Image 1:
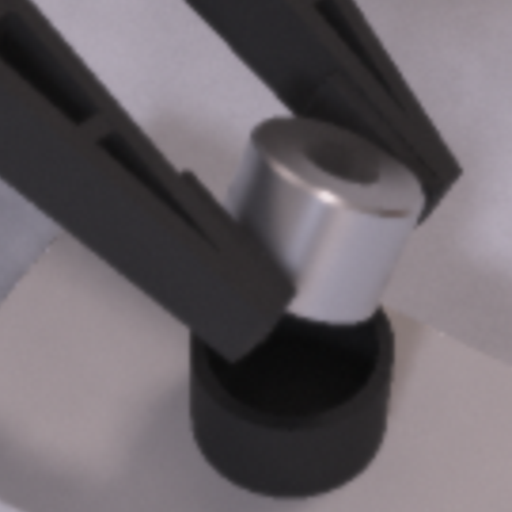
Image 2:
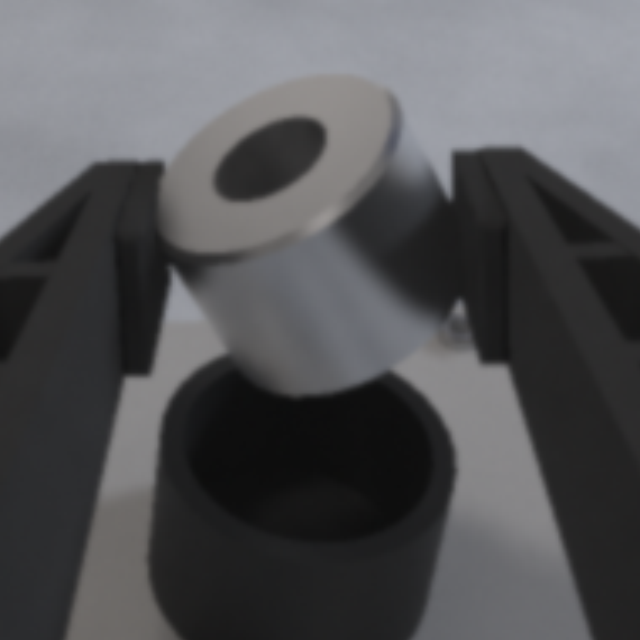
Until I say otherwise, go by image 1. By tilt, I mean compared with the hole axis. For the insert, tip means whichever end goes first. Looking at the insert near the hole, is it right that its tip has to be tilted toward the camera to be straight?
No
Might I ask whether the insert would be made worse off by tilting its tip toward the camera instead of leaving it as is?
Yes
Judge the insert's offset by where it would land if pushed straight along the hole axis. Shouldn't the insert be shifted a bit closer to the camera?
No
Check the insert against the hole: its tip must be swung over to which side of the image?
Right
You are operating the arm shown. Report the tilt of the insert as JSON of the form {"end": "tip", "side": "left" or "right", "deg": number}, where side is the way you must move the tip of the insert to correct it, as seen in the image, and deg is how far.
{"end": "tip", "side": "right", "deg": 19.2}
